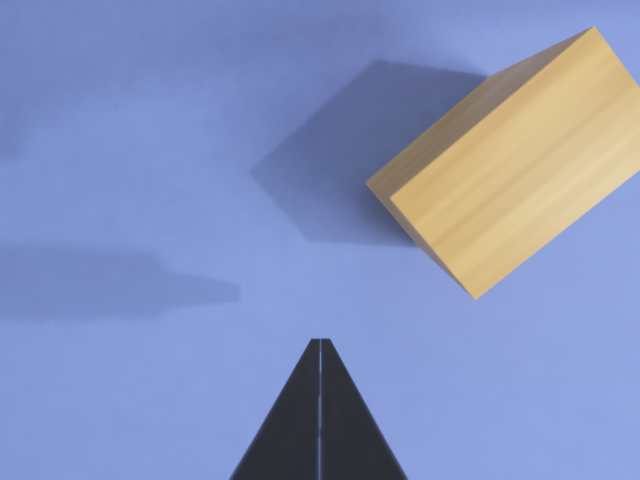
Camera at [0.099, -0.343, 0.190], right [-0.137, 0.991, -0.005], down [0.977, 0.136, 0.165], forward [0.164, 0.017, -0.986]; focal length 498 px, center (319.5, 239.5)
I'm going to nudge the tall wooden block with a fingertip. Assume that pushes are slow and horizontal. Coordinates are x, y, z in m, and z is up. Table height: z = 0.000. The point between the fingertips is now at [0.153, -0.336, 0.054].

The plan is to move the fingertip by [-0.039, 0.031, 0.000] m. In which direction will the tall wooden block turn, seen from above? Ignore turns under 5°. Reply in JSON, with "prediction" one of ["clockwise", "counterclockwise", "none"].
{"prediction": "none"}
